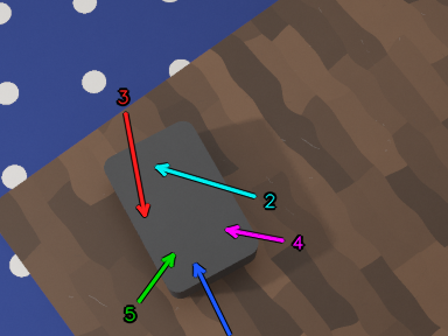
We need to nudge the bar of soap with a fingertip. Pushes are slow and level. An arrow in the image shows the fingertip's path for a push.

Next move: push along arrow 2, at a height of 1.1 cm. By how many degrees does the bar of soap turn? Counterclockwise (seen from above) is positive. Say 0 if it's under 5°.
31
